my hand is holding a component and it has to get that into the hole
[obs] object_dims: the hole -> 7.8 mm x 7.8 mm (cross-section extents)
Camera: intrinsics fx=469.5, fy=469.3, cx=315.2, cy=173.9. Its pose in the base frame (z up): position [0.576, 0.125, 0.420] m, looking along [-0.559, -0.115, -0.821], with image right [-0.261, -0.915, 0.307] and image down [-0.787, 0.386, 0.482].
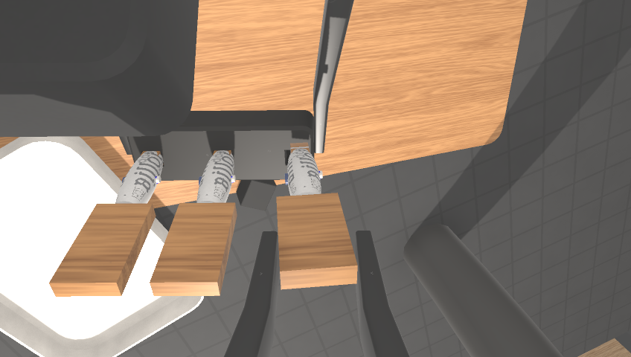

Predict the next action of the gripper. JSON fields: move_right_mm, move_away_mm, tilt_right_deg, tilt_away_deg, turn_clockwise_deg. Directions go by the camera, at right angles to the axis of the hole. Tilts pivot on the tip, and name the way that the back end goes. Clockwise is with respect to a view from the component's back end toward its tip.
{"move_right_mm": -1.9, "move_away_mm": 7.3, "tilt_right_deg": -5, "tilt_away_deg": 8, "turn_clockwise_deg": 0}

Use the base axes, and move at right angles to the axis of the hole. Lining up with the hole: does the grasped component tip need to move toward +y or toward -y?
+y

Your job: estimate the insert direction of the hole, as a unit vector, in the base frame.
[0.00, -0.32, -0.95]

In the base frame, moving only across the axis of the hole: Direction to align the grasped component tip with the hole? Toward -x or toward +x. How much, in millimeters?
-x, 6.2 mm

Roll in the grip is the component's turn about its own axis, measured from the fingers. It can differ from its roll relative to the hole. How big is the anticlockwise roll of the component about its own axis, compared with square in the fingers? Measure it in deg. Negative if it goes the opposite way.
0

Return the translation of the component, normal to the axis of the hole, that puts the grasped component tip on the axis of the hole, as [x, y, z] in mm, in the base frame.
[-6.2, 4.0, -1.4]
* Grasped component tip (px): [299, 150]
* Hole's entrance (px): [294, 157]
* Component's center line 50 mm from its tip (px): [309, 213]
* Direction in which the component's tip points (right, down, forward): [-0.10, -0.47, 0.88]
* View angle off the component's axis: 25 deg
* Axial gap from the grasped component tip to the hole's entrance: 5.1 mm
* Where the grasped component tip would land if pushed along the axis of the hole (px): [299, 144]
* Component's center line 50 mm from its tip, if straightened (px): [294, 228]
